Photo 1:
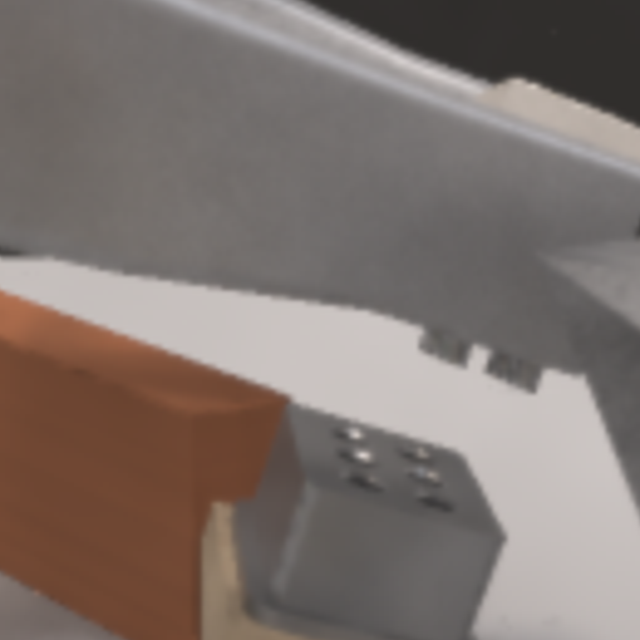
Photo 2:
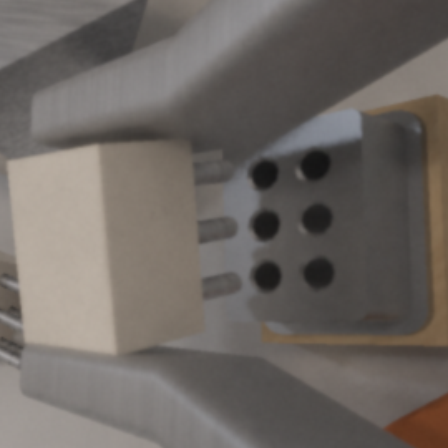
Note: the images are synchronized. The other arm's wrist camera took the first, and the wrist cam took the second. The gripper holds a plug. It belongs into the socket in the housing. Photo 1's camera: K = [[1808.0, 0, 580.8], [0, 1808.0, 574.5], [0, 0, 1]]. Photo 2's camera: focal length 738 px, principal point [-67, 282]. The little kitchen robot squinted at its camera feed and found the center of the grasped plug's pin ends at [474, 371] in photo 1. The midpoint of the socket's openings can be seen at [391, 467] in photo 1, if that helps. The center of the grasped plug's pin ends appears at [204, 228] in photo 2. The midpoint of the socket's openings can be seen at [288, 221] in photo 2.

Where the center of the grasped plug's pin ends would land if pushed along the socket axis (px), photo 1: [436, 476]
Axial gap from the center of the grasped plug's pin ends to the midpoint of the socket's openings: 12.7 mm
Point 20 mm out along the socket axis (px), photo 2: [205, 209]
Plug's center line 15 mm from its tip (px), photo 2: [133, 240]
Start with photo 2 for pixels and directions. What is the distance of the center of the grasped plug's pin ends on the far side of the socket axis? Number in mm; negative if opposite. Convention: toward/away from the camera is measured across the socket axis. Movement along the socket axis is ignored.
+5.0
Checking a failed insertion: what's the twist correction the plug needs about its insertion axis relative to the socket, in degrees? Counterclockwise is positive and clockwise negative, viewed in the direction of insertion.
4°
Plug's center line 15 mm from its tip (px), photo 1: [520, 240]
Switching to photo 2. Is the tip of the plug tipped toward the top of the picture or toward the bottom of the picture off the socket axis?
Up
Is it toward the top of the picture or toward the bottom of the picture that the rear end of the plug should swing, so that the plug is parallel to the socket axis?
Up
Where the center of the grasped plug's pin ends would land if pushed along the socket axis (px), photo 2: [255, 234]
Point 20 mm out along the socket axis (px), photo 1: [451, 296]
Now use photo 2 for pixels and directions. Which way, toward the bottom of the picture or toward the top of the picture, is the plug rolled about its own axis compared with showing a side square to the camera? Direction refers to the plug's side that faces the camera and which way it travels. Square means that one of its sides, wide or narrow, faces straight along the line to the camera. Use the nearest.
Down
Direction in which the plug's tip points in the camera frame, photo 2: [0.84, -0.14, 0.53]
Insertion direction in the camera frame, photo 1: [-0.35, 0.89, 0.28]
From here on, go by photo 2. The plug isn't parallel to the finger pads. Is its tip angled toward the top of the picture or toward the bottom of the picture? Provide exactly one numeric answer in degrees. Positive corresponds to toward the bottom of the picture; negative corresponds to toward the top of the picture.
-10
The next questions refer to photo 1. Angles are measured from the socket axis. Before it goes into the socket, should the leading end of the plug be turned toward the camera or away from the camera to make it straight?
away
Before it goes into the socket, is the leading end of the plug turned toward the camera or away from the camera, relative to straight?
toward
